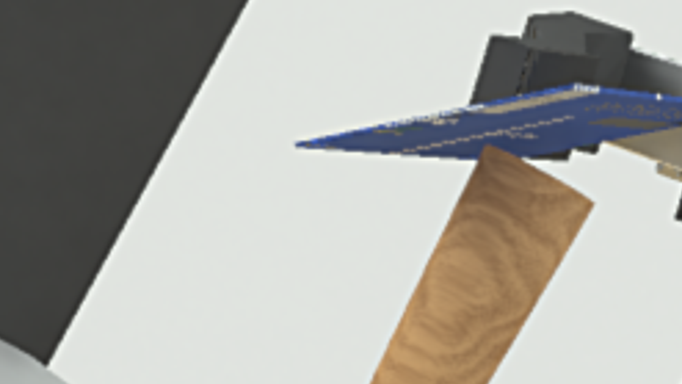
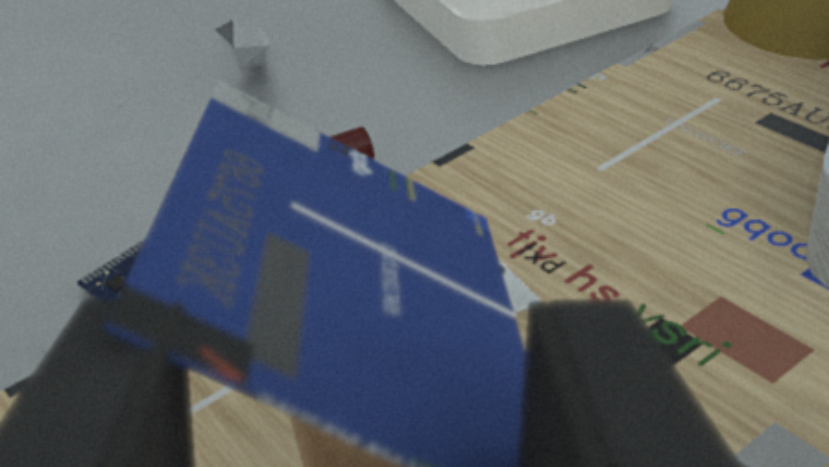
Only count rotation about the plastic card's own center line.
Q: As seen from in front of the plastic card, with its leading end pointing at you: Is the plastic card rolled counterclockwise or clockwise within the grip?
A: counterclockwise
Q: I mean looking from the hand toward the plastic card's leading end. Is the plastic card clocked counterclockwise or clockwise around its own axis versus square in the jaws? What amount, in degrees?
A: clockwise, 29°
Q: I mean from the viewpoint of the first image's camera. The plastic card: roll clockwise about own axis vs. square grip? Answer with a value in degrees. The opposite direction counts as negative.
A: -29
